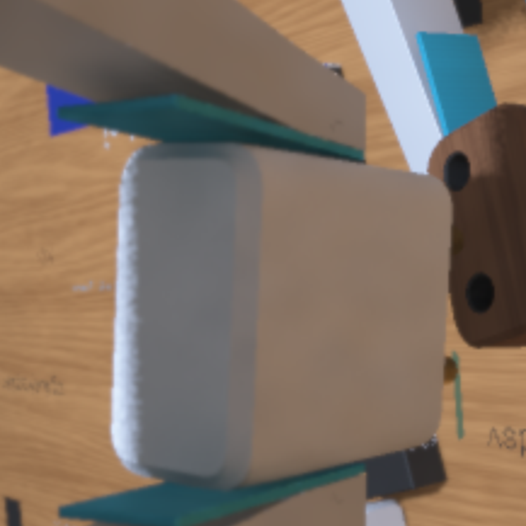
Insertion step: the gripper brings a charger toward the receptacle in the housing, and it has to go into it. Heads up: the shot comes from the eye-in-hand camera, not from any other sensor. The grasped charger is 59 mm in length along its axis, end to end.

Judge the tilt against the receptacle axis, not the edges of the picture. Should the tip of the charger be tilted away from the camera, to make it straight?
No
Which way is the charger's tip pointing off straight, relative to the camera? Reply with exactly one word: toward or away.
away
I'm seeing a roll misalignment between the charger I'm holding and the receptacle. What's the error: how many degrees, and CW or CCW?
19.5° CW
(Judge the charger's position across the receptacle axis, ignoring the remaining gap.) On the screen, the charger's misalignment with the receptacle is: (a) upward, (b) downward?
(b) downward
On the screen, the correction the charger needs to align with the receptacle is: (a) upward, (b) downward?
(a) upward
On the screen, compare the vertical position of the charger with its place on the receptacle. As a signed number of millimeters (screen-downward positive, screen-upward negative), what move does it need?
-11.1 mm
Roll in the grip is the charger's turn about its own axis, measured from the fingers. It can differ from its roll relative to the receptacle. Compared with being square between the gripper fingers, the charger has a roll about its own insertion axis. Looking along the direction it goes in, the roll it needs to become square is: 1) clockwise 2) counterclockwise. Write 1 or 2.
2
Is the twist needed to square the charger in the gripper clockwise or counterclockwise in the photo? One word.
counterclockwise
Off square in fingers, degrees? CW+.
+4.1°
